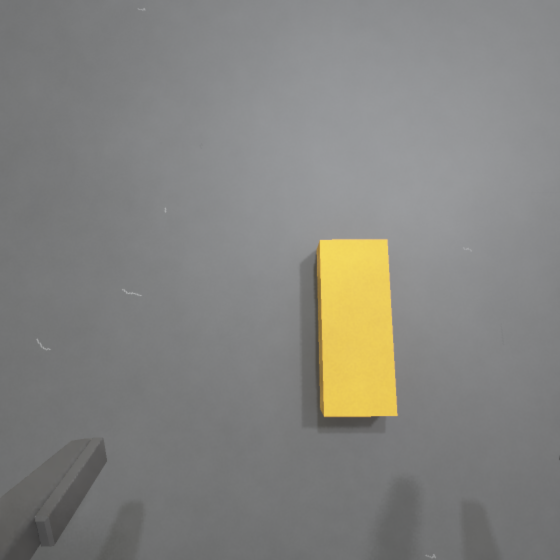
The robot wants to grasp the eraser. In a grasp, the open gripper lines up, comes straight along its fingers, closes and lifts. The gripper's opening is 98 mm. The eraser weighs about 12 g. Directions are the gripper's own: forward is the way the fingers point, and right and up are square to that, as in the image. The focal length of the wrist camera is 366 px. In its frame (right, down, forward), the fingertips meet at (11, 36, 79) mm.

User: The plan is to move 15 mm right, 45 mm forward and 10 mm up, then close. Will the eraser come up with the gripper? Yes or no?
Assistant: Yes

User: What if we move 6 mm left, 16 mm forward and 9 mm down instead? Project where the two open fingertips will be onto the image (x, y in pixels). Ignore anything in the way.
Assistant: (114, 432) and (484, 431)

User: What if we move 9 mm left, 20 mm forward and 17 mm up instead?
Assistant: (96, 339) and (479, 336)

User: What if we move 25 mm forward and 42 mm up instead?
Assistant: (129, 238) and (519, 235)
